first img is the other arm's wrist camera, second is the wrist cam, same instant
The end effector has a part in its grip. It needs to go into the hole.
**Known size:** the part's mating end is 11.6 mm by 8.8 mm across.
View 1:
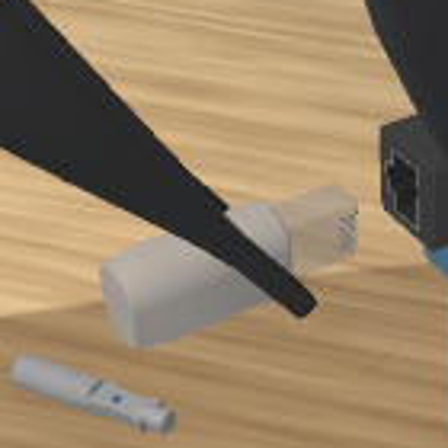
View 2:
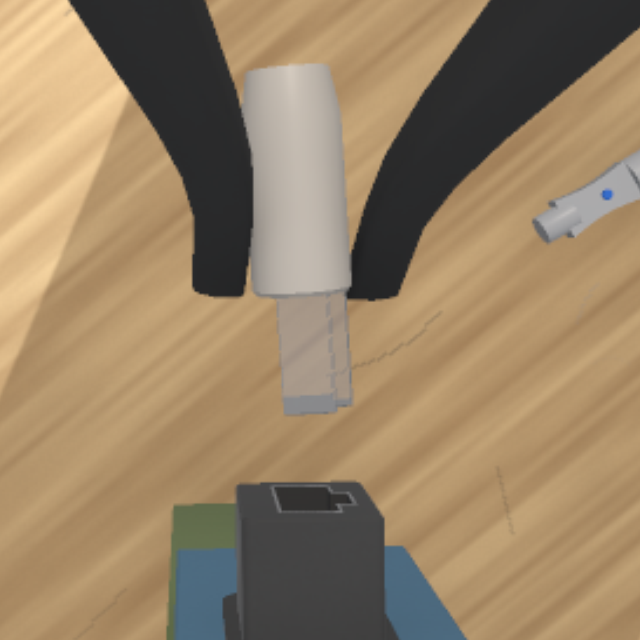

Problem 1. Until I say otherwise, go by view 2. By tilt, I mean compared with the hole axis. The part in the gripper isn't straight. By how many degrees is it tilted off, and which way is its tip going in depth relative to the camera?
3°, tip away from the camera
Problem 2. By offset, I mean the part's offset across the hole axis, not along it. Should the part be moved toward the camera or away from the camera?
toward the camera
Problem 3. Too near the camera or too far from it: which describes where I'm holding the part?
Too far from it.
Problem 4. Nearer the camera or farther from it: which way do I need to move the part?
Nearer the camera.
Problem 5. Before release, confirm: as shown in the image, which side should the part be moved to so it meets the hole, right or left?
Left
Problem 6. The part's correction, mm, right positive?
-0.7 mm
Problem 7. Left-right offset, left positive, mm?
-0.7 mm
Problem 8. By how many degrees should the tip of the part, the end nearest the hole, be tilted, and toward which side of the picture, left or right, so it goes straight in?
3° to the left
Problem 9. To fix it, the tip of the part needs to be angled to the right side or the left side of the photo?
It needs to be angled to the left side.
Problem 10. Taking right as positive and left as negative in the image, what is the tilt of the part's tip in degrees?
3°
